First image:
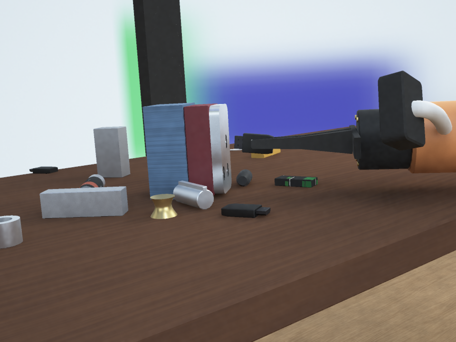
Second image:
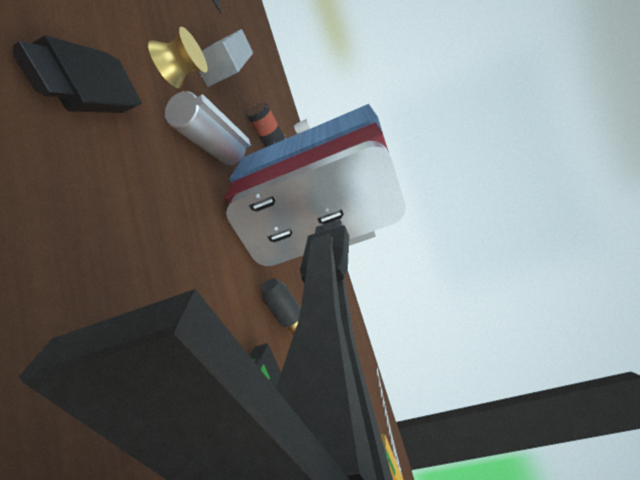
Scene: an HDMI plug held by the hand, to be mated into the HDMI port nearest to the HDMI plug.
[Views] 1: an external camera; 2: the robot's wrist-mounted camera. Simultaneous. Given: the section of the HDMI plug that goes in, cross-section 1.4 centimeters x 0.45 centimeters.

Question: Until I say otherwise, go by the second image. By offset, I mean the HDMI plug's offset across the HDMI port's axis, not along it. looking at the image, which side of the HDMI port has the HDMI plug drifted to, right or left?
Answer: left
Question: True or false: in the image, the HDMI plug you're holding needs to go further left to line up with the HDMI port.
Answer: False
